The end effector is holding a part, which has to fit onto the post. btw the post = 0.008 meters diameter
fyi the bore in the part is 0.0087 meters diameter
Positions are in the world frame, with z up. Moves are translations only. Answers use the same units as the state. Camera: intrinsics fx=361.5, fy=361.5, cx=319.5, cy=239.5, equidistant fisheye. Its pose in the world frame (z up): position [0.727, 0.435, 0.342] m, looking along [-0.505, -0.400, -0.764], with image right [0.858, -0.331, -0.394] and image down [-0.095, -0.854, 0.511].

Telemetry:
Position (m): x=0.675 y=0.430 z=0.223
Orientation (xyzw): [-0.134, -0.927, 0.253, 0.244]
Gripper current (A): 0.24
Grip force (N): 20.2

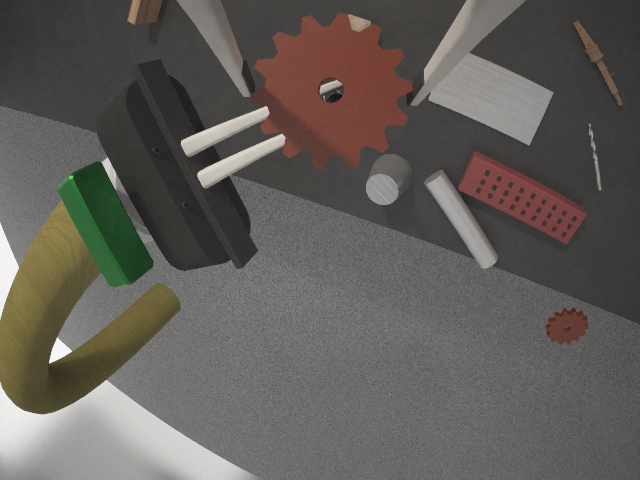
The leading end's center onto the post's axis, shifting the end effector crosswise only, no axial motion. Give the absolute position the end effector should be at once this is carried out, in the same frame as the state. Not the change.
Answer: x=0.675 y=0.425 z=0.223

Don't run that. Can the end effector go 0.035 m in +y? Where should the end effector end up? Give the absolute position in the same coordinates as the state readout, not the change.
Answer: x=0.675 y=0.465 z=0.223

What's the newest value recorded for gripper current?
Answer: 0.24 A
